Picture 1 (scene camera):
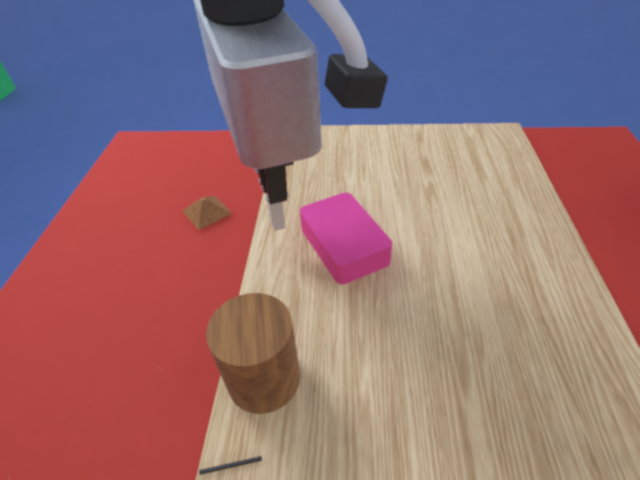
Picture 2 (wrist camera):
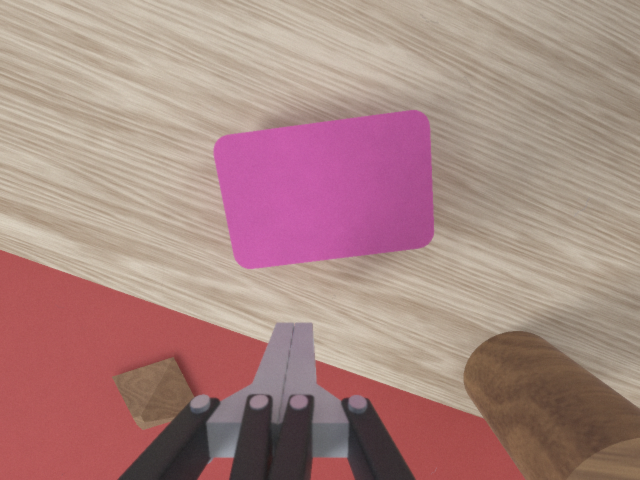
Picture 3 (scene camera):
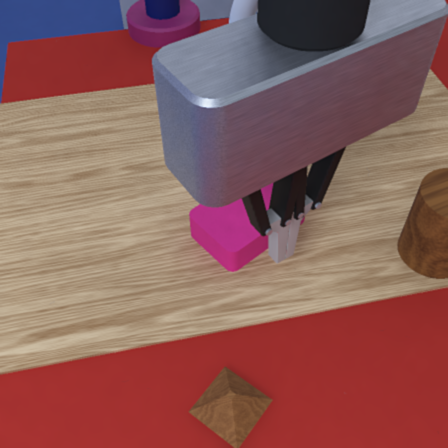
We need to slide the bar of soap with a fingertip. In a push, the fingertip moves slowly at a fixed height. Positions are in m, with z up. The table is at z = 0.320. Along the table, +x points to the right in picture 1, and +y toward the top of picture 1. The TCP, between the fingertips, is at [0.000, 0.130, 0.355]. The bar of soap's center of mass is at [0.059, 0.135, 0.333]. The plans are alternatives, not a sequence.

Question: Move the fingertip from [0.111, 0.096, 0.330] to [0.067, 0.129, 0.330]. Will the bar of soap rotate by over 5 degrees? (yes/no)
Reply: no

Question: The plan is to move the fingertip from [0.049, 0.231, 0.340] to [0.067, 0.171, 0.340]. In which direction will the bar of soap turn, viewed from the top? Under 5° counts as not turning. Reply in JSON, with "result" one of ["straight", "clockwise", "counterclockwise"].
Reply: {"result": "clockwise"}

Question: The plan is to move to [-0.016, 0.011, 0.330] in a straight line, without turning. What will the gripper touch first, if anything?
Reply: The cylinder

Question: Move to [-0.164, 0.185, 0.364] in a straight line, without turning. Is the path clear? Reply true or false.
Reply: true

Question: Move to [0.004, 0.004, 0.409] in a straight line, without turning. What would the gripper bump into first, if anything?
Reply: Nothing

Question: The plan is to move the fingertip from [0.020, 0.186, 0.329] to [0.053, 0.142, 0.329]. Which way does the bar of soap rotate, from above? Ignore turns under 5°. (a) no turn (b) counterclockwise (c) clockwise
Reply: a
